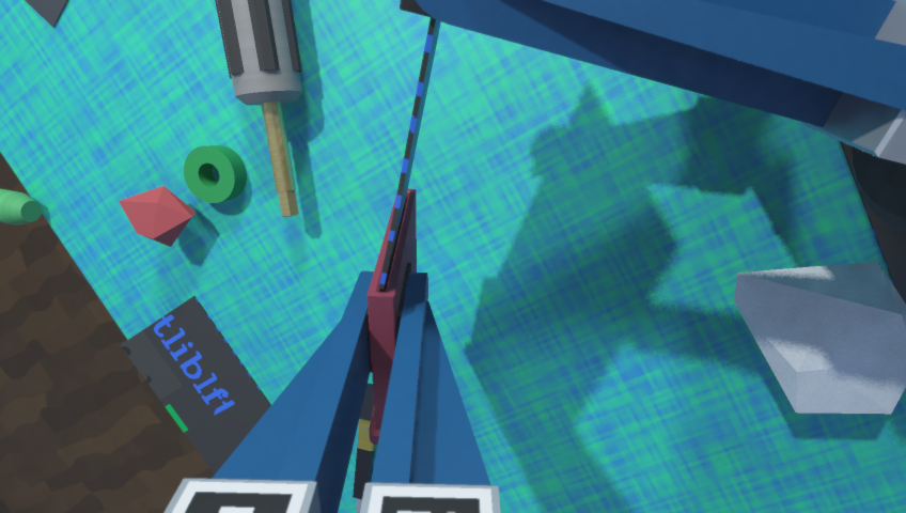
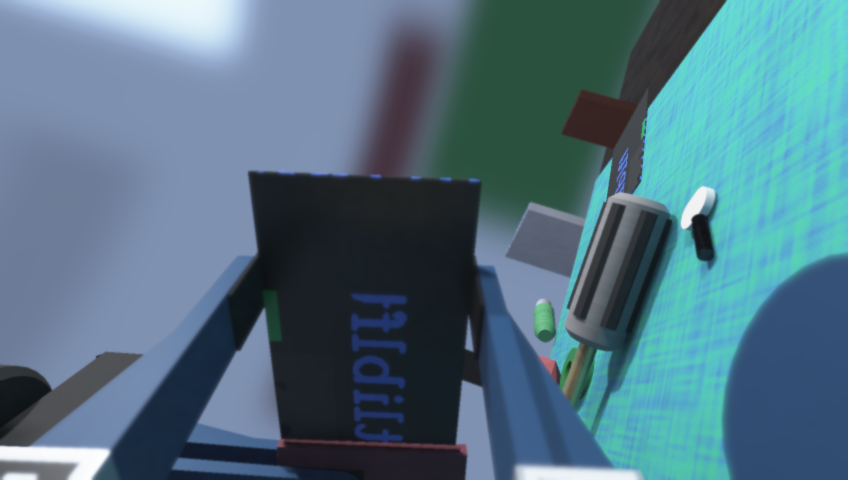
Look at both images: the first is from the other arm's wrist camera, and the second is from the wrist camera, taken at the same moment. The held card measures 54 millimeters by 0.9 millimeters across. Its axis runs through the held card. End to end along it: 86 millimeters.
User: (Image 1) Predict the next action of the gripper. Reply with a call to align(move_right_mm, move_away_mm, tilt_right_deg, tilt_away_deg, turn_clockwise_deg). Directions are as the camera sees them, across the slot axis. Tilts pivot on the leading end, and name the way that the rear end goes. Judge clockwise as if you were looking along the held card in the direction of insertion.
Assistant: align(0.1, 1.4, -11, 2, 0)
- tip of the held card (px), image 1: [396, 228]
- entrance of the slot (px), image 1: [396, 231]
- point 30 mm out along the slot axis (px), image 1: [392, 104]
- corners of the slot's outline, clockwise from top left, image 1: [403, 192], [408, 192], [385, 288], [379, 288]
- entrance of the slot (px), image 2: [373, 445]
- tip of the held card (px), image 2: [368, 441]
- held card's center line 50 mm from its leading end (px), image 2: [366, 306]
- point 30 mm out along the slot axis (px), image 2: [375, 357]
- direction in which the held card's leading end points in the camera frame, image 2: [-0.04, 0.90, 0.43]
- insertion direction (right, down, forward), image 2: [-0.05, 0.97, 0.25]
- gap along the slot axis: 1.4 mm
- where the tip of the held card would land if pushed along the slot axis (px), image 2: [368, 445]
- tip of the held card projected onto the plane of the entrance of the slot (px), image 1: [396, 233]
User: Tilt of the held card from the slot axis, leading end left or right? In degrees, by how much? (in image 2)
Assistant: right, 2°
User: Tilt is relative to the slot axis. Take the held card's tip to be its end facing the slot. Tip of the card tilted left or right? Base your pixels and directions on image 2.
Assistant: Right
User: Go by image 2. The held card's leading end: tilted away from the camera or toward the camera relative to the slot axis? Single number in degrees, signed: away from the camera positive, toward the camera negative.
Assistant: 11
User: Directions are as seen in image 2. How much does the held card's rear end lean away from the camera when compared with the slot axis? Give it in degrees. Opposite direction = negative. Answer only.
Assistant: -11
